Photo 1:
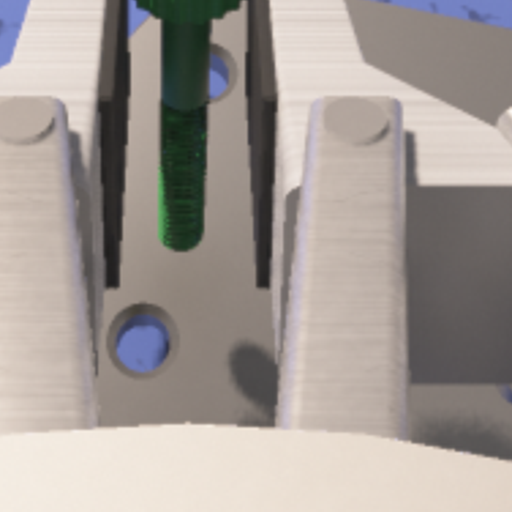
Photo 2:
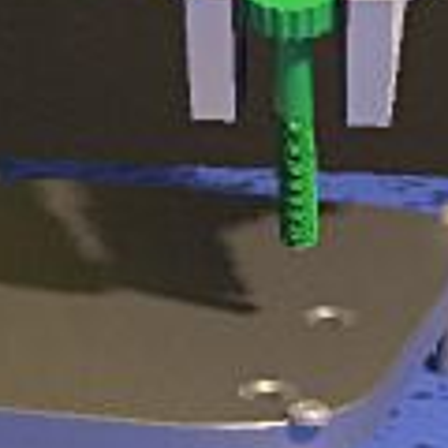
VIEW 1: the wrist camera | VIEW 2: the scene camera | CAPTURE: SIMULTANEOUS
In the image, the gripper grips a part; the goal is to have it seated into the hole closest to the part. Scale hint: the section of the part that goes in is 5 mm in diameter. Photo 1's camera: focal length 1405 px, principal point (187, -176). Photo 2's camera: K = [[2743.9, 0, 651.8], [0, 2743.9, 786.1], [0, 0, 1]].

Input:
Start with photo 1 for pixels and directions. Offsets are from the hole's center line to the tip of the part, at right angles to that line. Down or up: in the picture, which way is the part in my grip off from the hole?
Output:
up
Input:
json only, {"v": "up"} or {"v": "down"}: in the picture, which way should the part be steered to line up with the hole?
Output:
{"v": "down"}
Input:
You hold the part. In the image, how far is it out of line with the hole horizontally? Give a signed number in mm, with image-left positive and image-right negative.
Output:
-4.1 mm
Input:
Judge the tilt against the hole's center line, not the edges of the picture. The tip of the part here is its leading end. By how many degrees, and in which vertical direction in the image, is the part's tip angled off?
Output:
24° down
